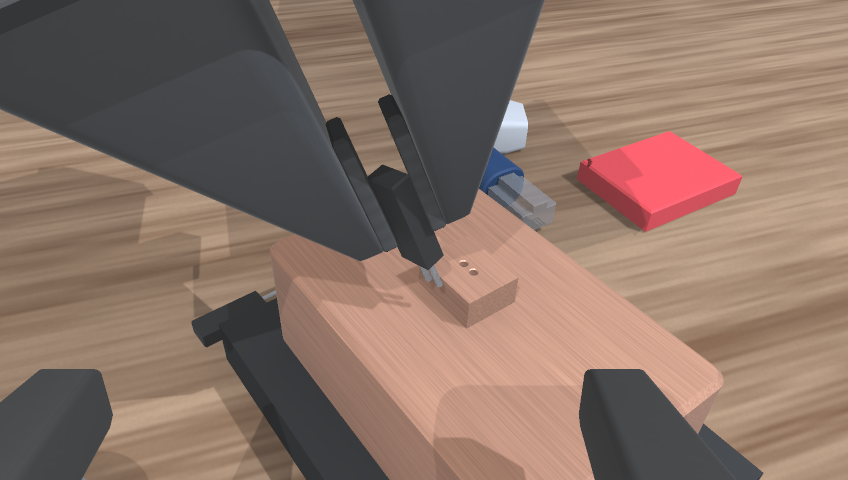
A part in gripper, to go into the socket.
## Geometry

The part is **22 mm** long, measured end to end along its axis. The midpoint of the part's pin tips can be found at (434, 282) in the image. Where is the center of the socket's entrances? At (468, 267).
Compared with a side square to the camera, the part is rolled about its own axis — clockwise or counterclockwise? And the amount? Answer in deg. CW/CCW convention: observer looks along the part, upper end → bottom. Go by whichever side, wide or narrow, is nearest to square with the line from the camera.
Counterclockwise, 28.2°

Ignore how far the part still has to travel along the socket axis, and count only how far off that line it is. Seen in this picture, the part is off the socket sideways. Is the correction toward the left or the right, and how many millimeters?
Toward the right, 5.4 mm

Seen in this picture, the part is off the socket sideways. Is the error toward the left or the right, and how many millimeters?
Toward the left, 5.4 mm

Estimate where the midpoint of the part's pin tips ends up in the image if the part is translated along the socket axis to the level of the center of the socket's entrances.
(434, 285)

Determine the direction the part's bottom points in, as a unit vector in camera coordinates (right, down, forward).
[0.31, 0.71, 0.63]

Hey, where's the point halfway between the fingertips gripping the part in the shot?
(410, 227)

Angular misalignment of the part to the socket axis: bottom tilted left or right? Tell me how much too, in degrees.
Right, 19.5°

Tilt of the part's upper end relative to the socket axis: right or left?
Left

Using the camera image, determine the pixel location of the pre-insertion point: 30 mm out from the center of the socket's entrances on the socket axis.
(484, 105)

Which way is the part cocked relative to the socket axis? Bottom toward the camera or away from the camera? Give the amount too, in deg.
Away, 3.5°

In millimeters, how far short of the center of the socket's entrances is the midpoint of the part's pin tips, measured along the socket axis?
0.8 mm

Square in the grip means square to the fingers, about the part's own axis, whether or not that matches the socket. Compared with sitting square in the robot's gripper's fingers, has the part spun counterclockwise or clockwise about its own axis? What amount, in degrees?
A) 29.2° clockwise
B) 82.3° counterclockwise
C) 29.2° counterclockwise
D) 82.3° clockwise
C

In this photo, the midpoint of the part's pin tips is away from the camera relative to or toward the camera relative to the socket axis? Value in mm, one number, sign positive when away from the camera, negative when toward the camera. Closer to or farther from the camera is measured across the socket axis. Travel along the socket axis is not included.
-4.9

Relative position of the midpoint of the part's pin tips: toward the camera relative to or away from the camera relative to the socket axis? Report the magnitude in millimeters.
Toward, 4.9 mm

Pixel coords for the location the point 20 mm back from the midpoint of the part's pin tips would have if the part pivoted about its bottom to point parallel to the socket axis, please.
(440, 178)
